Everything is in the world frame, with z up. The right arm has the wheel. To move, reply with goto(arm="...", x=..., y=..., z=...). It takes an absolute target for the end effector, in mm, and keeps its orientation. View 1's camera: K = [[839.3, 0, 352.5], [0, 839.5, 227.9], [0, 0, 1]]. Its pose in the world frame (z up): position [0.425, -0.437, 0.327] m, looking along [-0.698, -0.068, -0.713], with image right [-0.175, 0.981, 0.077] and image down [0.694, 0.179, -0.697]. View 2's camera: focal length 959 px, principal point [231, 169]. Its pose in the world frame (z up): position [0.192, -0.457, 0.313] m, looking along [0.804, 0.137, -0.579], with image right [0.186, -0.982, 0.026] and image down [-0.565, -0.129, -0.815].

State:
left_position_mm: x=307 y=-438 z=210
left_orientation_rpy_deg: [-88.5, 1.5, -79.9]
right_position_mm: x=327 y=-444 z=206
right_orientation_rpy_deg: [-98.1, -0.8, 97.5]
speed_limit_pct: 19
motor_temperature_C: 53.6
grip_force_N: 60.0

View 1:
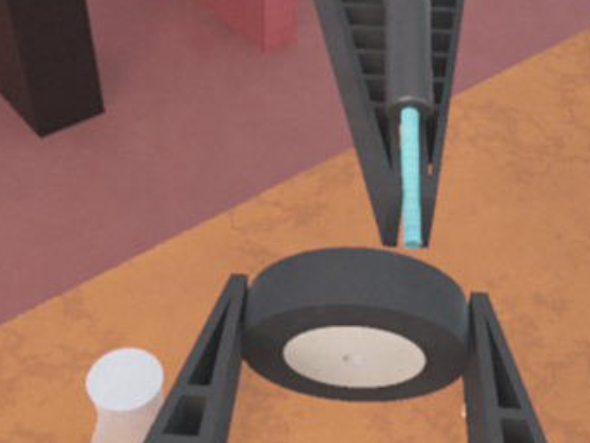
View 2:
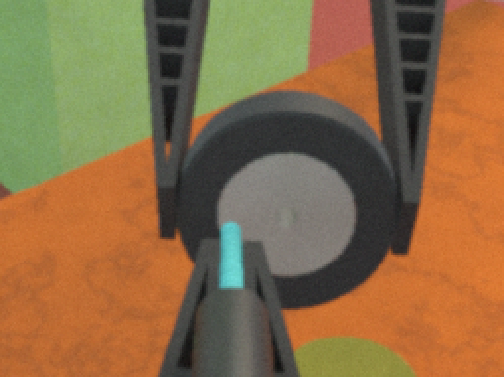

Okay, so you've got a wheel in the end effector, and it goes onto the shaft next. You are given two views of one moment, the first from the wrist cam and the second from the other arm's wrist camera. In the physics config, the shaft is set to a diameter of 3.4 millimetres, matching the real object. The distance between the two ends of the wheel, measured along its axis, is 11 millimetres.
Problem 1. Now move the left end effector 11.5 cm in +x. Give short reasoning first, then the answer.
Now at x=307 y=-438 z=210
Move by x=115 y=0 z=0
x: 307 + 115 = 422
y: -438 + 0 = -438
z: 210 + 0 = 210
Answer: goto(arm="left", x=422, y=-438, z=210)
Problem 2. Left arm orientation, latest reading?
[-88.5, 1.5, -79.9]
